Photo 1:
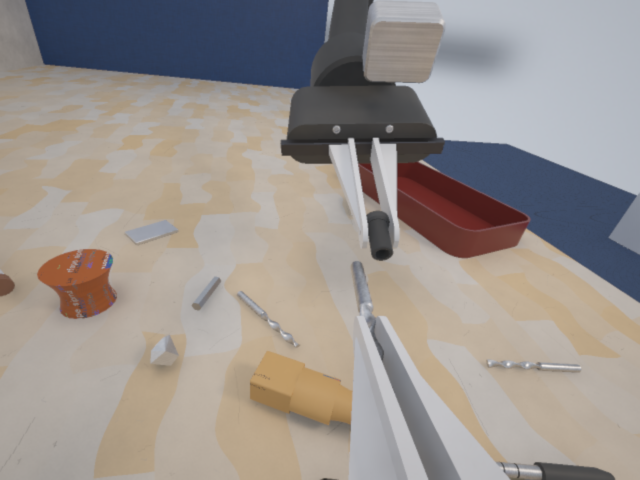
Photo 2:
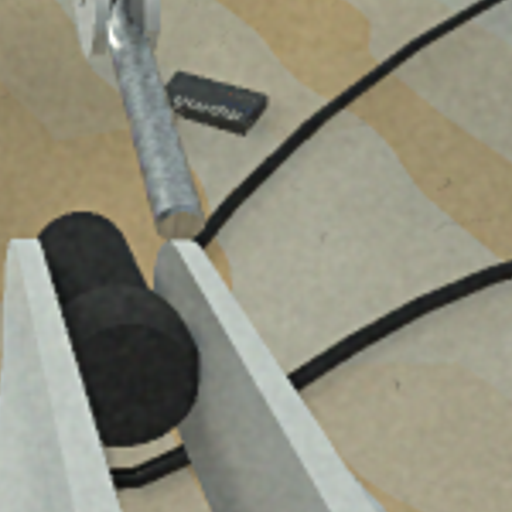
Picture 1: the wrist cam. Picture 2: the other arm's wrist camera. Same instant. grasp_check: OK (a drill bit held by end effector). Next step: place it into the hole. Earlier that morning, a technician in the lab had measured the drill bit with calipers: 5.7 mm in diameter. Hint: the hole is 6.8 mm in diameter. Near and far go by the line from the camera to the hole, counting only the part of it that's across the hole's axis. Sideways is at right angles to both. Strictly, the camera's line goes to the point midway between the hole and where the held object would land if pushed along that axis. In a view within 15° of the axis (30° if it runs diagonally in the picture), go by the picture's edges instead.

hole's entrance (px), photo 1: [382, 254]
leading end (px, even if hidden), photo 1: [356, 265]
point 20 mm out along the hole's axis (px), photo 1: [389, 290]
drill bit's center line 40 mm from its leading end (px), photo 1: [369, 326]
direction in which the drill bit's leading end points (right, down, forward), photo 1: [0.00, -0.43, 0.90]
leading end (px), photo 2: [181, 227]
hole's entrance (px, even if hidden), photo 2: [79, 255]
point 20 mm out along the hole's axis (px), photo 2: [52, 182]
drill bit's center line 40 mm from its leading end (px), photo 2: [122, 21]
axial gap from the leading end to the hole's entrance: 6.8 mm
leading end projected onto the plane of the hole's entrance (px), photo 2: [198, 254]
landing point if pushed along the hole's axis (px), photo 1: [355, 254]
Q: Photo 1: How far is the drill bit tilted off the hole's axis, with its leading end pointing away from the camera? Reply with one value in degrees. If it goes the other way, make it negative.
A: 21
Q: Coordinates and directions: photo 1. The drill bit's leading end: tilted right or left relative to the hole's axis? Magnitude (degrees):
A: left, 4°
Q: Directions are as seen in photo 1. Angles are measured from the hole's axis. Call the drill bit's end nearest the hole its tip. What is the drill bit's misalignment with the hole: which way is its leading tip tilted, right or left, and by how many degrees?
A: Left, 4 degrees
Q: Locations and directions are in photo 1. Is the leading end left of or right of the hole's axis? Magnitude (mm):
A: left, 12.2 mm
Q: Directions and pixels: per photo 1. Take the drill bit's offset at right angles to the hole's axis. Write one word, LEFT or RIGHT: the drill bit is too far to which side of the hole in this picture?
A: LEFT
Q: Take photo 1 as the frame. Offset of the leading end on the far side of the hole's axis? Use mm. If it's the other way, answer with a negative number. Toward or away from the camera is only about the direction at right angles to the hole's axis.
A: -2.8
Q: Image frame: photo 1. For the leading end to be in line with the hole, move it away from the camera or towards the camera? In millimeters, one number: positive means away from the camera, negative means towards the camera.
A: 2.8
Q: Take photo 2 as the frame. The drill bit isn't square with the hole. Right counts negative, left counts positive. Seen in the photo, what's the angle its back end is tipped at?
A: -10°
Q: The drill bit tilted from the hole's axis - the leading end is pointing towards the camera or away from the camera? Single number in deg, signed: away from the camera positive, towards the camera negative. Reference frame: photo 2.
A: 19
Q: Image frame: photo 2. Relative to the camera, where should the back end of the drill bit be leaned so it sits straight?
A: Away from the camera
